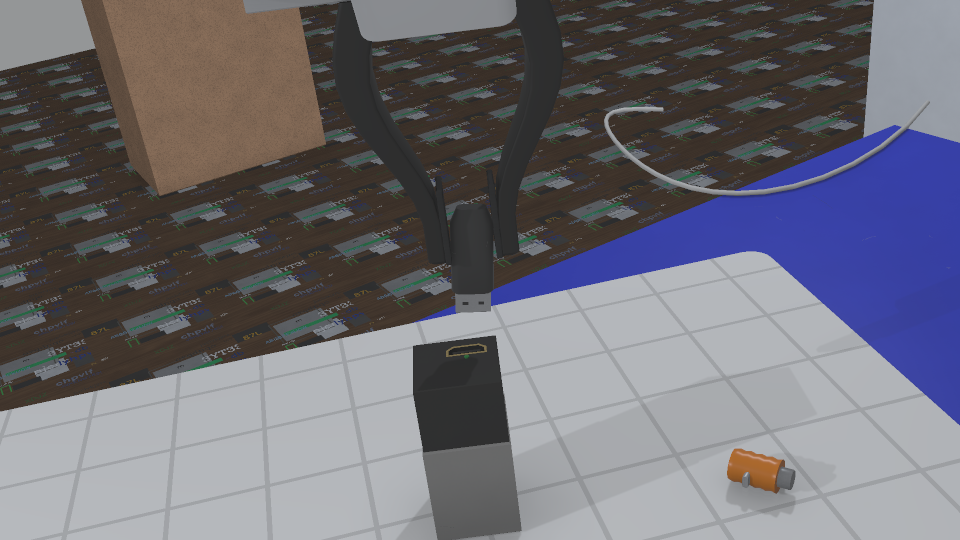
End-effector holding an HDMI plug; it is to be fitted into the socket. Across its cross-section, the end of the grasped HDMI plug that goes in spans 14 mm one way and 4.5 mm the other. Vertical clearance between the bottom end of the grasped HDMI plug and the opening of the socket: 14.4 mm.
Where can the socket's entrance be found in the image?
(466, 349)
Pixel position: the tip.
(473, 309)
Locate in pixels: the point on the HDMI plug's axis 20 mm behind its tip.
(472, 265)
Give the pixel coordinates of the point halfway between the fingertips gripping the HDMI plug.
(473, 253)
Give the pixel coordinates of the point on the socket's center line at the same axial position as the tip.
(461, 319)
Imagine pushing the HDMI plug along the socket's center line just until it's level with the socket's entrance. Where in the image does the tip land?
(477, 340)
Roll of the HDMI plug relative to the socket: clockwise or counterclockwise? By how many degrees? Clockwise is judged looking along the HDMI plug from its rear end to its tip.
0 degrees
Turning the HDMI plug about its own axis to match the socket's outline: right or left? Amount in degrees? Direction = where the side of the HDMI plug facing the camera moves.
0 degrees
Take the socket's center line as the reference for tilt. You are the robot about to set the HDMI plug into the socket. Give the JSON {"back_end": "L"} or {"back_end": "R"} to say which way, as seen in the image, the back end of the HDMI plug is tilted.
{"back_end": "R"}
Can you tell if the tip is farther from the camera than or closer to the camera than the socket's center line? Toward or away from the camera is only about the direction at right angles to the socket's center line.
farther
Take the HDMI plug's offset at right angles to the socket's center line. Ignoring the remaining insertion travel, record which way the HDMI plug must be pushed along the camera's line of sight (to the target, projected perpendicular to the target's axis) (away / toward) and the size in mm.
Toward, 6.0 mm
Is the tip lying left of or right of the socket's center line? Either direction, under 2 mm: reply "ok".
right
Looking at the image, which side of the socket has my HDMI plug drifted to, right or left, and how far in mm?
Right, 5.0 mm
